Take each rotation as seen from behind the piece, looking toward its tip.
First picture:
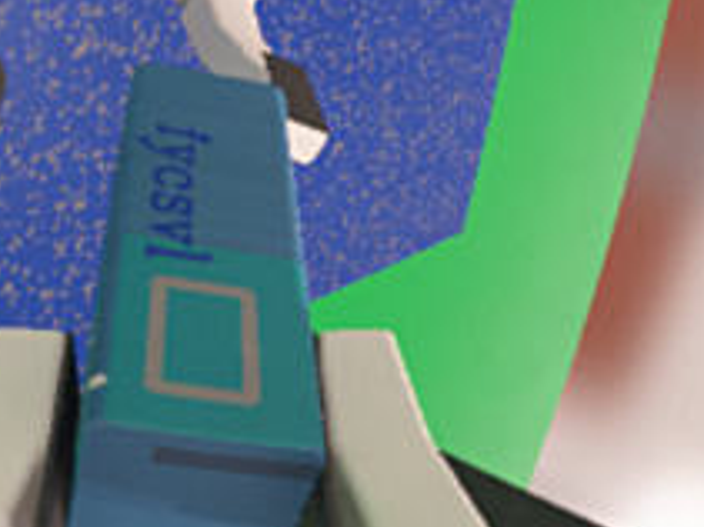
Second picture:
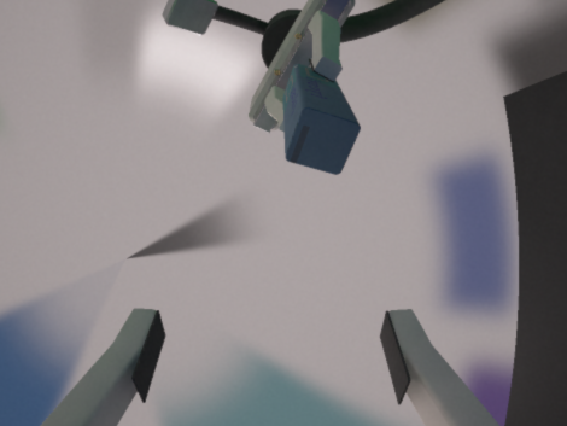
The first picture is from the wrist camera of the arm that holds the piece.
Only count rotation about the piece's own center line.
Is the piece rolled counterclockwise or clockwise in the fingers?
Clockwise
